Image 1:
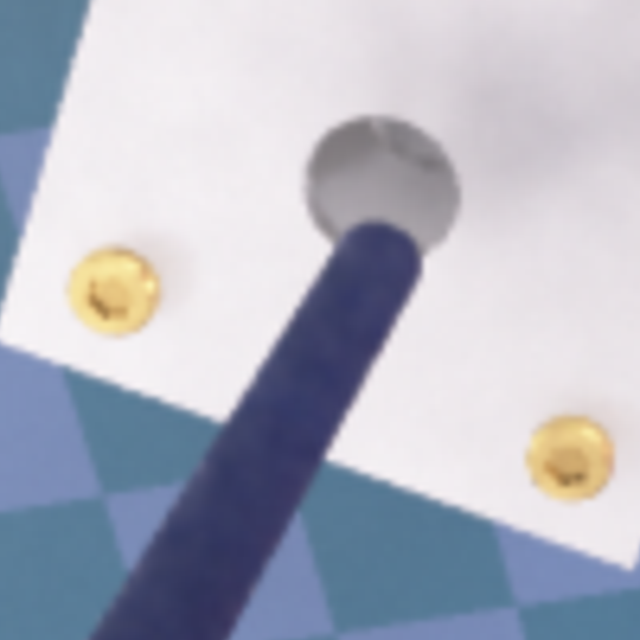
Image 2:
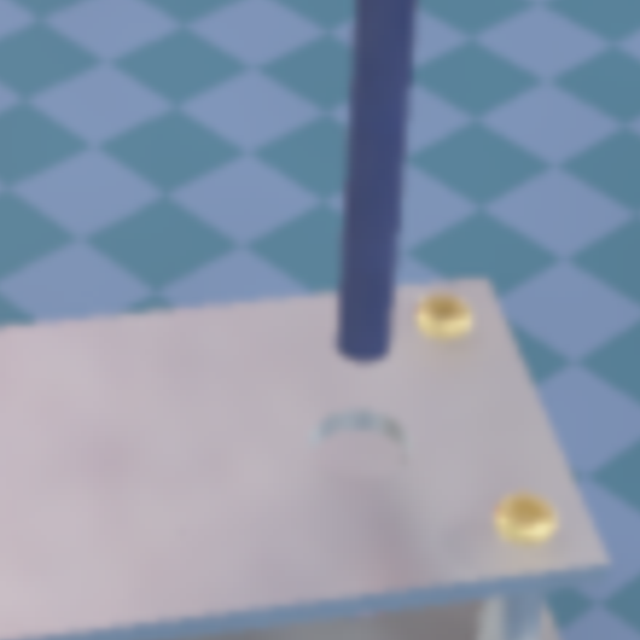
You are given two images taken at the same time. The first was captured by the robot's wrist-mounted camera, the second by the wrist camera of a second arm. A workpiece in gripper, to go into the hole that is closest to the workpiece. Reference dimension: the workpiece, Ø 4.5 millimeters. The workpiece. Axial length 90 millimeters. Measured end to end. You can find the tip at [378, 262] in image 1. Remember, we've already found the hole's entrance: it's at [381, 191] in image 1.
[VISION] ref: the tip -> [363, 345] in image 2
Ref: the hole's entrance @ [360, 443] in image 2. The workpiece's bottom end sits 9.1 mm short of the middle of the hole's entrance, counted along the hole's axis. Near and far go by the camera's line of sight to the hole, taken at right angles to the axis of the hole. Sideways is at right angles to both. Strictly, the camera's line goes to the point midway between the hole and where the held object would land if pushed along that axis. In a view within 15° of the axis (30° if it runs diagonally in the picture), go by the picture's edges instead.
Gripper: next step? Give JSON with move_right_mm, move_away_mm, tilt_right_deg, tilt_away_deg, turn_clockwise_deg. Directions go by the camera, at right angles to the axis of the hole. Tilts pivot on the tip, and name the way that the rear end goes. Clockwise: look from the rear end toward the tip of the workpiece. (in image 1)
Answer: {"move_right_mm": -1.7, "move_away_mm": 0.2, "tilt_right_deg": 0, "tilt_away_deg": 0, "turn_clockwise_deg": 0}

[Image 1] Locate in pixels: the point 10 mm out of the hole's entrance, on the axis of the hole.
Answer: [342, 254]

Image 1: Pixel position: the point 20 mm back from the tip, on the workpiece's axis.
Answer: [290, 415]

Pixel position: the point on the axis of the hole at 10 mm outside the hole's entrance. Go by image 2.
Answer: [367, 350]

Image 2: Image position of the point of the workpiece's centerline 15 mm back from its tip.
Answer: [373, 193]

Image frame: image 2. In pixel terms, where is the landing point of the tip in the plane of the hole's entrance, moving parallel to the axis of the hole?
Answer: [357, 429]

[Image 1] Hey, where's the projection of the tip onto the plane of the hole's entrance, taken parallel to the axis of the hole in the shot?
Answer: [411, 205]

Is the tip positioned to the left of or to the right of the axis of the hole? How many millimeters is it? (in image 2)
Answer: 0 mm
